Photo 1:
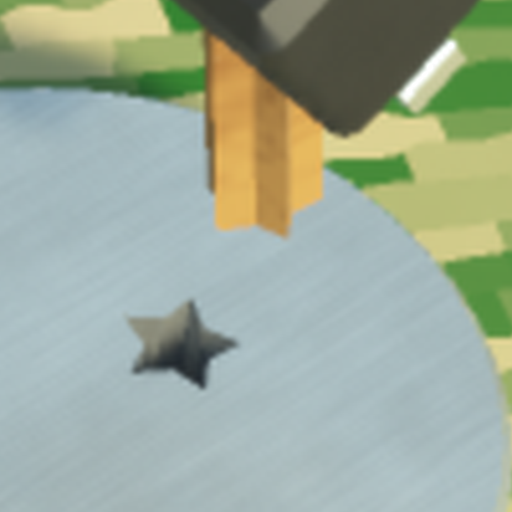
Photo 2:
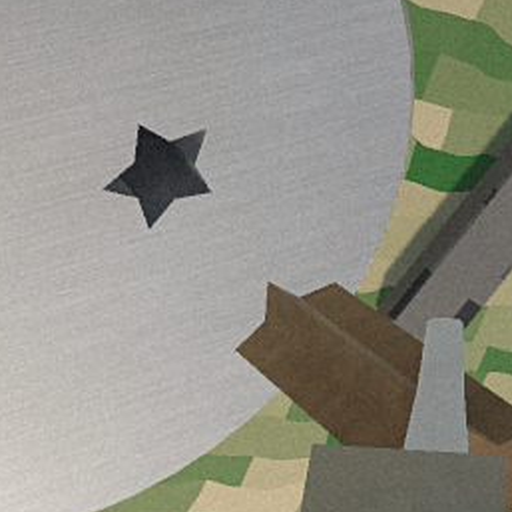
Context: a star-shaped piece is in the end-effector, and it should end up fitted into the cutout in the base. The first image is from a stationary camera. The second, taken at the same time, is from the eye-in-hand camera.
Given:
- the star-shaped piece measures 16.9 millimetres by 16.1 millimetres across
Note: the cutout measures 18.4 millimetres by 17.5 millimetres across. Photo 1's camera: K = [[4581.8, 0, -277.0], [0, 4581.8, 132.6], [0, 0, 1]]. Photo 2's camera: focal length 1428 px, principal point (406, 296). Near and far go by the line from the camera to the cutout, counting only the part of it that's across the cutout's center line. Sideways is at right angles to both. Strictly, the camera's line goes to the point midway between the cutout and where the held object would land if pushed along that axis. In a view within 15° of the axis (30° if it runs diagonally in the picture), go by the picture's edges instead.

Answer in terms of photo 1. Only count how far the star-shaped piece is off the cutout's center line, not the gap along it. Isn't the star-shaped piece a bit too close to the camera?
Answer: Yes
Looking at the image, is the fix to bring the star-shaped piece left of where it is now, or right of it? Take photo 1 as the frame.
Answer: The fix is to bring it left.
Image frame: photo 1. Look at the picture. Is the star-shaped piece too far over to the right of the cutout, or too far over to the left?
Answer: right
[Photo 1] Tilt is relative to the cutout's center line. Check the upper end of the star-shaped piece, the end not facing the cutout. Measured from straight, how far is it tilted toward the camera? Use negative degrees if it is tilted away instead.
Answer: -7°
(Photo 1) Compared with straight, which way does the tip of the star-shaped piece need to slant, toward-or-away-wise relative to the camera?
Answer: Away from the camera
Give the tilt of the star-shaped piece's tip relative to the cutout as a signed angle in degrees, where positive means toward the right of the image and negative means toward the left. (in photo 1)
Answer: +9°
